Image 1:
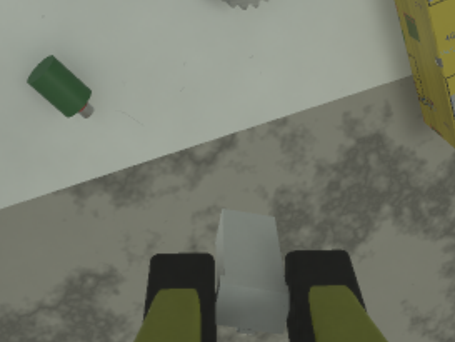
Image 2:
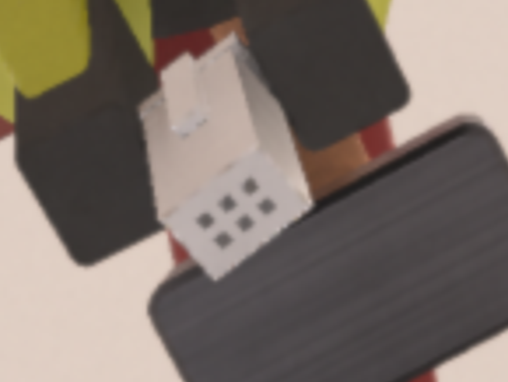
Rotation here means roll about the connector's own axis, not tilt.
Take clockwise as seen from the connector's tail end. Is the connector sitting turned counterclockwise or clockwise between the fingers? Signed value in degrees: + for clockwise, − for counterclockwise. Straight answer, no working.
12
